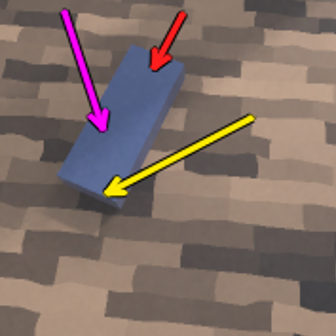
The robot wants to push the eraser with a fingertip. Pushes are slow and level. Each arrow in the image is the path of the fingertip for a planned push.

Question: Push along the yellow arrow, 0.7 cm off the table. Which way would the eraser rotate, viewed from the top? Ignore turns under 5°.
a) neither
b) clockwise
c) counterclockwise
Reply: b
